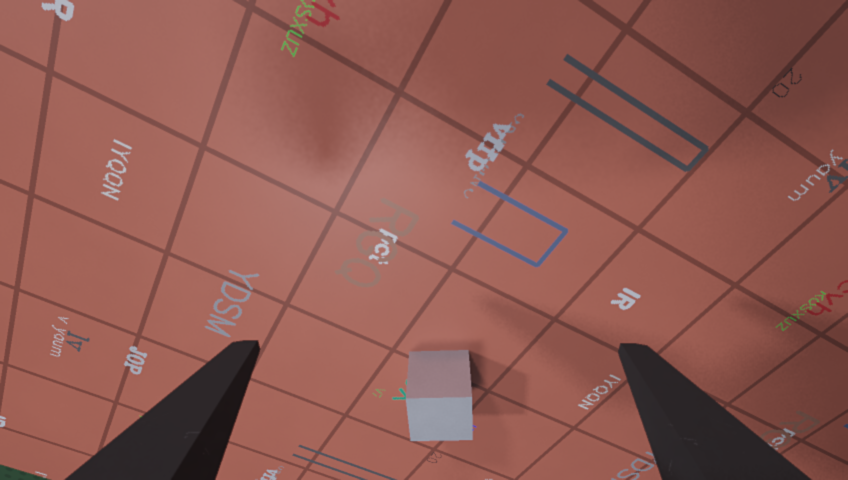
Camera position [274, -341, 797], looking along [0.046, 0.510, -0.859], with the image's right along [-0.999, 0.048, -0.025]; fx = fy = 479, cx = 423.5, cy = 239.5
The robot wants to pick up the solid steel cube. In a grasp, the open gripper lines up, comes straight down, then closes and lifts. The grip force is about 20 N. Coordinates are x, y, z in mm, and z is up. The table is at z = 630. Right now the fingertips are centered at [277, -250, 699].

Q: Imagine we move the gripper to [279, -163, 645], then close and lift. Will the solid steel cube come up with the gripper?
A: Yes.
